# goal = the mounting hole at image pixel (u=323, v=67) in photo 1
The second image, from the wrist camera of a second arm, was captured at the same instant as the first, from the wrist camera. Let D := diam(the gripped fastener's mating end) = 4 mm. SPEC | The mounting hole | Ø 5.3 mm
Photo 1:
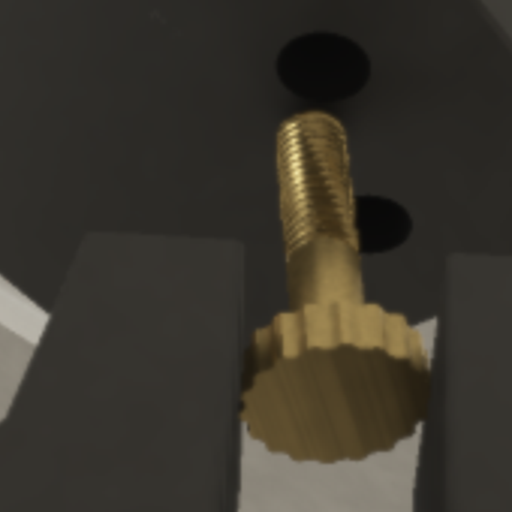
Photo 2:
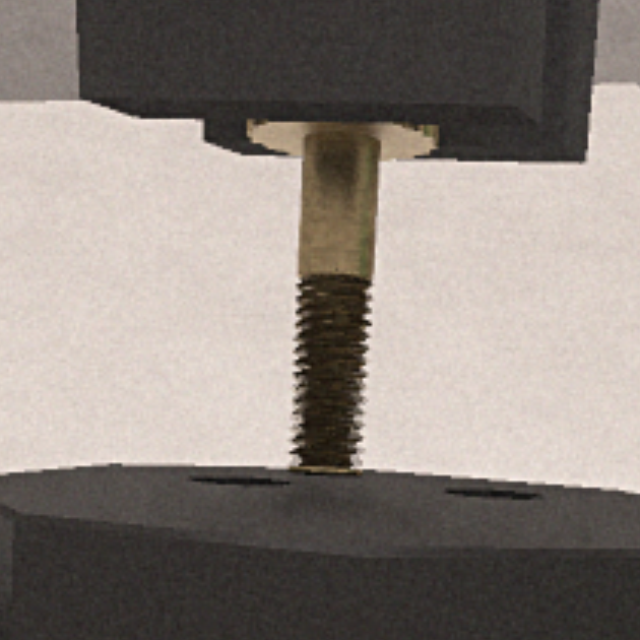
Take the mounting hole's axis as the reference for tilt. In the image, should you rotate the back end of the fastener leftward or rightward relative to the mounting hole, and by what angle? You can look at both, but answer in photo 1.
Leftward, 7°

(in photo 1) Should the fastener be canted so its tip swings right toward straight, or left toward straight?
Right

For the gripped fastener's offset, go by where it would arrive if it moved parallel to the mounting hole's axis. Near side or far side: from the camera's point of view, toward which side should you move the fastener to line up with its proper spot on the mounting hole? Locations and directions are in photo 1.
Near side

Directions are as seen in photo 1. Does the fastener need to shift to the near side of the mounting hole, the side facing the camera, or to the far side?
near

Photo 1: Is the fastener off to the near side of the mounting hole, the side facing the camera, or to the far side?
far

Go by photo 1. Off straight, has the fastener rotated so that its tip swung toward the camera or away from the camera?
Away from the camera
